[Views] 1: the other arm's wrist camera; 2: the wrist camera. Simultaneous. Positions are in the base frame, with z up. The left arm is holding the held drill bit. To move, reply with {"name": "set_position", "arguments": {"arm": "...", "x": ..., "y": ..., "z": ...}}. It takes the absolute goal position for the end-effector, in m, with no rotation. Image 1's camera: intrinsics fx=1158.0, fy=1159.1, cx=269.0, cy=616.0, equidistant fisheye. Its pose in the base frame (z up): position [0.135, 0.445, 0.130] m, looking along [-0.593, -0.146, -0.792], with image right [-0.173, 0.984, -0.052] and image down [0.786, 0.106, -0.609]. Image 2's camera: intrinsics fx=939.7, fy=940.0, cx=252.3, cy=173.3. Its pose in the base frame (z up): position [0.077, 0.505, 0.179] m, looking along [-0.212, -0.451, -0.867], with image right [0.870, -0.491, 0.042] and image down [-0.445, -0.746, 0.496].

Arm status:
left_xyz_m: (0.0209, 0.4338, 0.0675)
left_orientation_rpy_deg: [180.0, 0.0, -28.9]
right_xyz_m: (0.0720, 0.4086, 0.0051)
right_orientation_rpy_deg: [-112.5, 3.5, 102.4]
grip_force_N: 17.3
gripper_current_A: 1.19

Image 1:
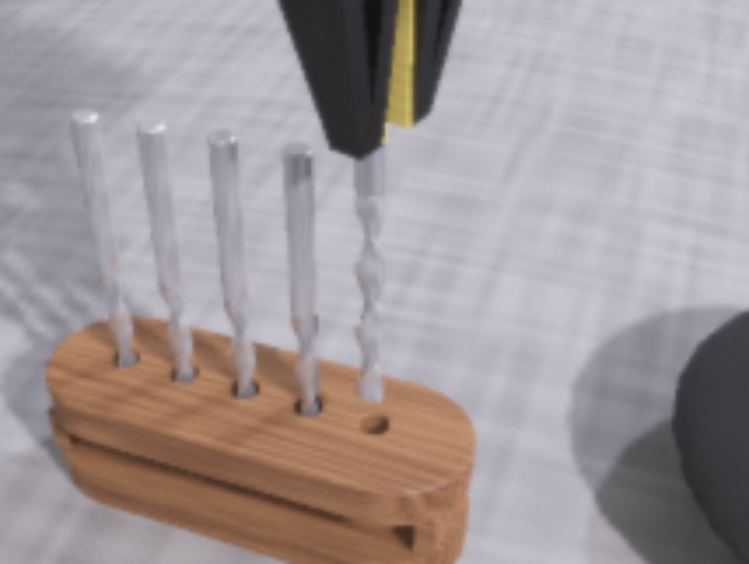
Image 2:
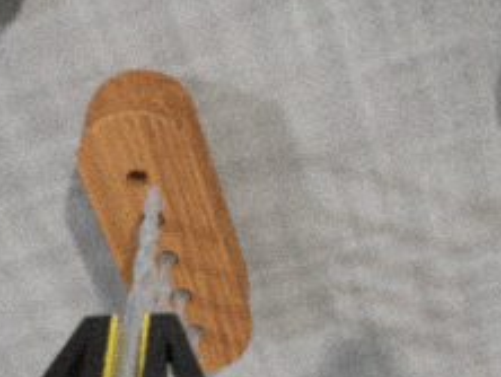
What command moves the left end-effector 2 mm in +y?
{"name": "set_position", "arguments": {"arm": "left", "x": 0.0209, "y": 0.4358, "z": 0.0675}}
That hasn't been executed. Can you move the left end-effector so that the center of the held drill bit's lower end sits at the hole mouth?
{"name": "set_position", "arguments": {"arm": "left", "x": 0.0162, "y": 0.4340, "z": 0.0584}}
